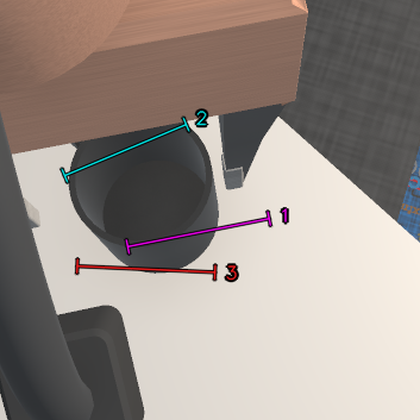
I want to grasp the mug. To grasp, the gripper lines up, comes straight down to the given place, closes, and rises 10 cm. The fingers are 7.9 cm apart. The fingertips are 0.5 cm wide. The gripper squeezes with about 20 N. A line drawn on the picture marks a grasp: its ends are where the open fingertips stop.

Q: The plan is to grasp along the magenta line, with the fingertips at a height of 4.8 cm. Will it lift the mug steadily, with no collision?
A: No
